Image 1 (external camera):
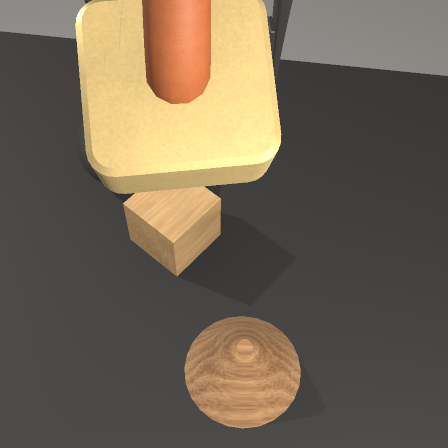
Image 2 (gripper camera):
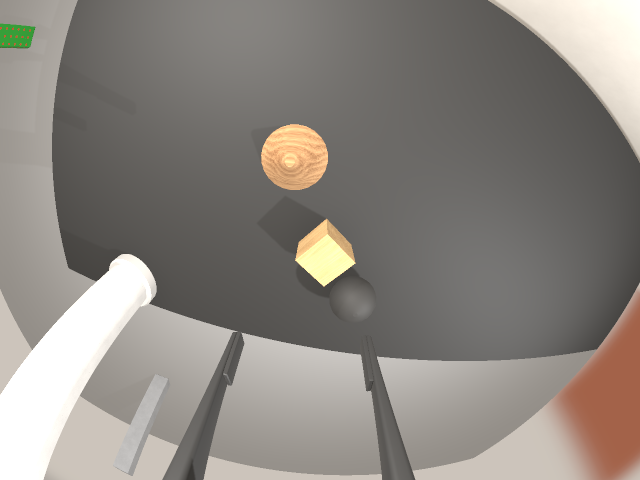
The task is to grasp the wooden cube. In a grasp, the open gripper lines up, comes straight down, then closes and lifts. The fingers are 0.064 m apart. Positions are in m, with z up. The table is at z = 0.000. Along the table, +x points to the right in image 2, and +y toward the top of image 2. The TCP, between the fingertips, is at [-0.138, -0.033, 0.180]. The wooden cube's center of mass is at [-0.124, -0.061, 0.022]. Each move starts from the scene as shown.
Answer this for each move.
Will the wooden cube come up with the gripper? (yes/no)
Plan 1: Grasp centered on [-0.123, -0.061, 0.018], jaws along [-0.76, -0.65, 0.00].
yes
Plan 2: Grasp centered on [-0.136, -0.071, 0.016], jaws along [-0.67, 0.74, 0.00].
yes
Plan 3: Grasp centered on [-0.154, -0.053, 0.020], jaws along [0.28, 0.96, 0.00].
no
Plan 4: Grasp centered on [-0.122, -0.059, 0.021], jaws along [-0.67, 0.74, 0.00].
yes
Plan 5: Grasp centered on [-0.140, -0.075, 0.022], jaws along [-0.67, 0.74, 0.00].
yes
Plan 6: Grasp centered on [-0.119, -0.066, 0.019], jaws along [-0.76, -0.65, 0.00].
yes
